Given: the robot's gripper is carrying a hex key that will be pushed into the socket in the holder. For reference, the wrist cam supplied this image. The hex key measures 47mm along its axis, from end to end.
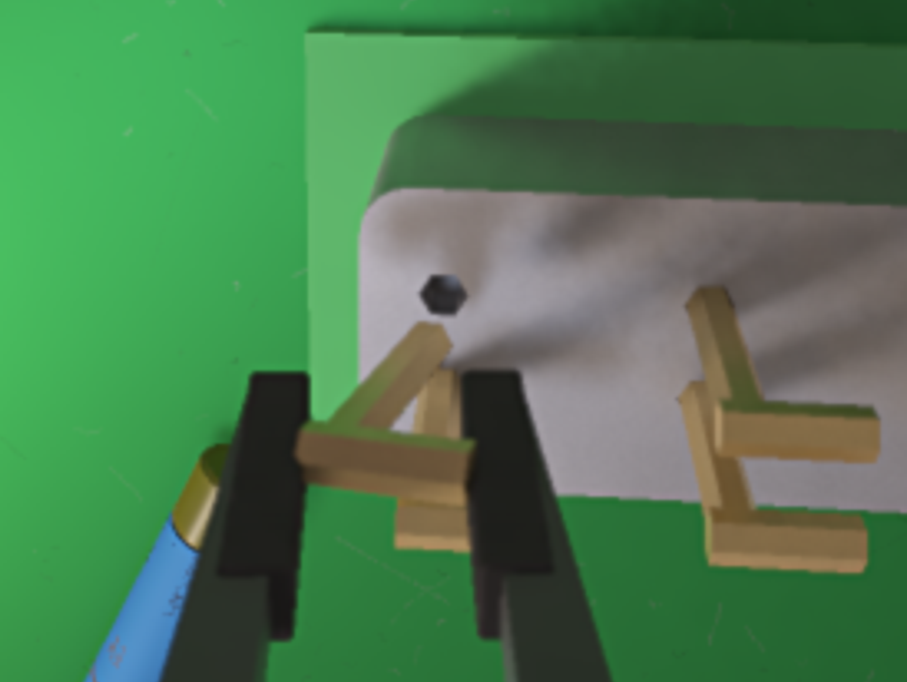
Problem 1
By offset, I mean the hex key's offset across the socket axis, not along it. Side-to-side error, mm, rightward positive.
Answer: -0.9 mm

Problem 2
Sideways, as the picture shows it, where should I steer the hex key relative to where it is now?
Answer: Further right

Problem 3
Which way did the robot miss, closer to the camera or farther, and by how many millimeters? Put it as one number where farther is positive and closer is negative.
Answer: +1.8 mm

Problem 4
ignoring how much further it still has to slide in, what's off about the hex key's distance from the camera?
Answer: it's too far

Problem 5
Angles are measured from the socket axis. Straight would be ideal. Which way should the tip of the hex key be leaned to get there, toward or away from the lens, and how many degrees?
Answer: Toward the lens, 7.8°

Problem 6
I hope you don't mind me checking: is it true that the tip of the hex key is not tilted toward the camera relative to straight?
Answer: Yes

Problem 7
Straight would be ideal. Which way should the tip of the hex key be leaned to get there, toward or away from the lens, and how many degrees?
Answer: Toward the lens, 7.8°

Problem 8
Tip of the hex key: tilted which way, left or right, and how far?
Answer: 11.1° to the right

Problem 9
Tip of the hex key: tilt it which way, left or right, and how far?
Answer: 11.1° to the left
